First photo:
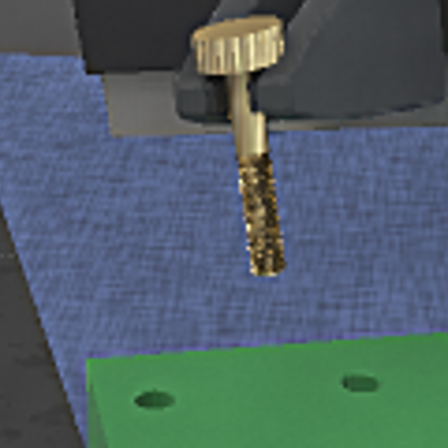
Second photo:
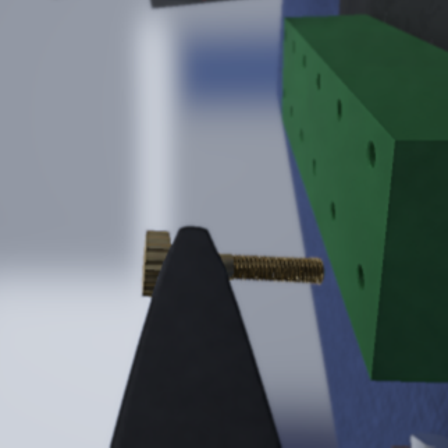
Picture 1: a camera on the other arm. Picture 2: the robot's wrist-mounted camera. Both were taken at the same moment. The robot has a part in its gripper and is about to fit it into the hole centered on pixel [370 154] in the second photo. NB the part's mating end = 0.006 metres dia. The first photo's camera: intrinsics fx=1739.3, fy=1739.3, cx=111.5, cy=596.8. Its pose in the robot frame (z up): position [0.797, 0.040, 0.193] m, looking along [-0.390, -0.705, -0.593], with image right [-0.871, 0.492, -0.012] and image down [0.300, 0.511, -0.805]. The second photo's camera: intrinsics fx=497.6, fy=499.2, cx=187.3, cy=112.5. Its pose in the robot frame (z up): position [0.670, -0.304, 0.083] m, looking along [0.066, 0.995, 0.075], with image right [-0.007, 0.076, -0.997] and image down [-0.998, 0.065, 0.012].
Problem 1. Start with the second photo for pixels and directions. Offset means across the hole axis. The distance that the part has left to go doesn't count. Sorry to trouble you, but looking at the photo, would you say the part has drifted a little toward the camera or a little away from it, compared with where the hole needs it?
toward
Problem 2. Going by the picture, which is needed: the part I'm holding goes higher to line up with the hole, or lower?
higher
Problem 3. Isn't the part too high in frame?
No
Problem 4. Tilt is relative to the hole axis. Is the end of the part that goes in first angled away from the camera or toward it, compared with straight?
away
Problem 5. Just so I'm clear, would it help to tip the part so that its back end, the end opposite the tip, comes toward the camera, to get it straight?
No
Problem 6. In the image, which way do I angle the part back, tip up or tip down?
Tip up
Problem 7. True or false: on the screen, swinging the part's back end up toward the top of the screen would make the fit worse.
True
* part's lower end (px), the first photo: (269, 270)
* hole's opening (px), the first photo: (154, 398)
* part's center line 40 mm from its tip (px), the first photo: (236, 32)
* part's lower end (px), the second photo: (320, 271)
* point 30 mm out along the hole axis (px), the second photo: (247, 155)
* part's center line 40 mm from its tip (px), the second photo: (147, 262)
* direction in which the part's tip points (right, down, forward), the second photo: [0.99, 0.08, 0.11]
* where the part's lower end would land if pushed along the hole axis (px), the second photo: (382, 271)
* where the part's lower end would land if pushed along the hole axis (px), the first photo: (265, 344)
